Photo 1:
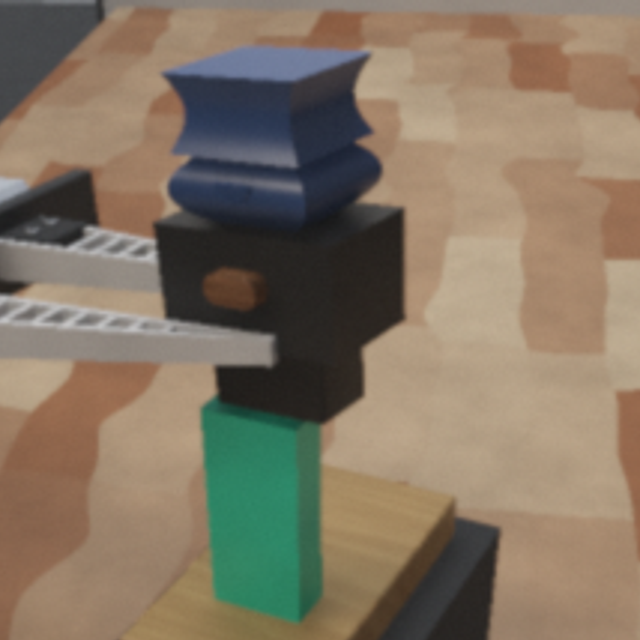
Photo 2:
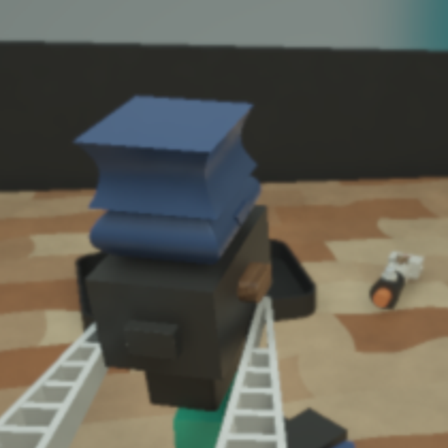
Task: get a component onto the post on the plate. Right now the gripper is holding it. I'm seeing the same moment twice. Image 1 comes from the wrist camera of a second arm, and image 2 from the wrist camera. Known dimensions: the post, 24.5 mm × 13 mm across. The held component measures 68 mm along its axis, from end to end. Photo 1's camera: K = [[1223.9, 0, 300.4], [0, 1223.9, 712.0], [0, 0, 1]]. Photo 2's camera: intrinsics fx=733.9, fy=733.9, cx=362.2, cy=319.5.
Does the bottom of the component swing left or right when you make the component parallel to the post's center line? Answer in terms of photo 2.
left
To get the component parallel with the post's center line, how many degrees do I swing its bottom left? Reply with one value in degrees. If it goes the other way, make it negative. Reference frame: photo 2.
+4
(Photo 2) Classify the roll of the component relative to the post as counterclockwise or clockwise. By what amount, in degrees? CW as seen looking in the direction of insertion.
7° clockwise
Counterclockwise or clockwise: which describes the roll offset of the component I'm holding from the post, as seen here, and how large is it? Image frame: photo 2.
Clockwise, 7°.
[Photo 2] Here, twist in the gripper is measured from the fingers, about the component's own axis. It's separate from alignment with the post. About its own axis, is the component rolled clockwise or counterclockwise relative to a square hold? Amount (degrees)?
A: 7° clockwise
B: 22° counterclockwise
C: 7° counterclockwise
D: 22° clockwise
A
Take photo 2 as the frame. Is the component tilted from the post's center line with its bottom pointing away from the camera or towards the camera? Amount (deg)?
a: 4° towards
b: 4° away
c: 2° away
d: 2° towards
b
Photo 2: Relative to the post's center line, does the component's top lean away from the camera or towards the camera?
towards
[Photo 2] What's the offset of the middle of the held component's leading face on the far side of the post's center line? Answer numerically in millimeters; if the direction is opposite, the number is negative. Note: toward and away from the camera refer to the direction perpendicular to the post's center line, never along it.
+6.7
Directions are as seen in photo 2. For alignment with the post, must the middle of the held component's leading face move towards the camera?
yes
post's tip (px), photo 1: [260, 406]
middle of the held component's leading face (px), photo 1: [291, 399]
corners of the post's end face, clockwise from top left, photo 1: [199, 408], [227, 383], [321, 405], [296, 430]
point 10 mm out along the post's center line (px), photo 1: [259, 365]
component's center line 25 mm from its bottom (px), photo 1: [283, 287]
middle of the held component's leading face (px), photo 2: [201, 373]
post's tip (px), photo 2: [209, 392]
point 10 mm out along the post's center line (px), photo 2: [208, 360]
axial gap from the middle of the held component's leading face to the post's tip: 1.7 mm
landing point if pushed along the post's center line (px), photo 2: [202, 378]
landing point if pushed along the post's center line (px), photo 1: [291, 405]
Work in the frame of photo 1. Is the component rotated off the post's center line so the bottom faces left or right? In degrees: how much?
3° right
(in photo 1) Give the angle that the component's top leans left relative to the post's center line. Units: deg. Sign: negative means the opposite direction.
+3
